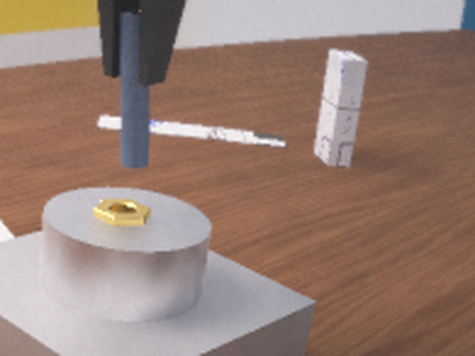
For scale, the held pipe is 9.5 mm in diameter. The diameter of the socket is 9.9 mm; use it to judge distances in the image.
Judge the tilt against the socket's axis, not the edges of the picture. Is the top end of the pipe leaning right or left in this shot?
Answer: Left.
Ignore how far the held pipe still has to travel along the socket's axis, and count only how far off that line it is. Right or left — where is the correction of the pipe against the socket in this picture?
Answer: Left
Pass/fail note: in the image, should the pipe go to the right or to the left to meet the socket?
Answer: To the left
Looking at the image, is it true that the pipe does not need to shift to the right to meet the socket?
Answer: Yes
